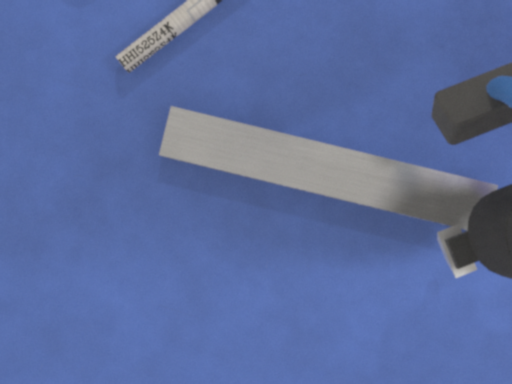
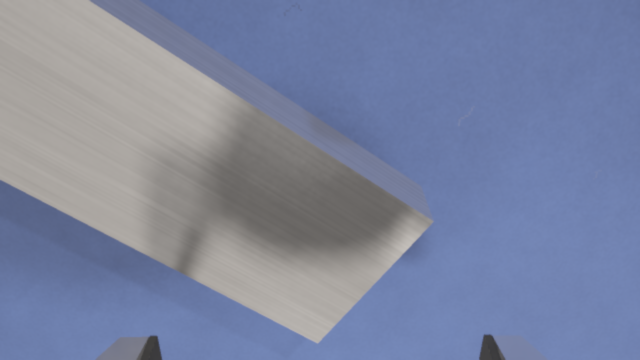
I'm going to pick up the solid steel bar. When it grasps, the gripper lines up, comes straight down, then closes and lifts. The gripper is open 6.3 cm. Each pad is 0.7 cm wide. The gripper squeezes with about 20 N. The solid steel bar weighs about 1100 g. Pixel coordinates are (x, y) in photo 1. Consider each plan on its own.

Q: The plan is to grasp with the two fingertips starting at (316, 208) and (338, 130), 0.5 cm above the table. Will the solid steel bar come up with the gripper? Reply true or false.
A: true

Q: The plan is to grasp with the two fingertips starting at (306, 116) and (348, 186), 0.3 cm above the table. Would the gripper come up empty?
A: Yes

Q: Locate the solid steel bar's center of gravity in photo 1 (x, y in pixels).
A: (327, 170)
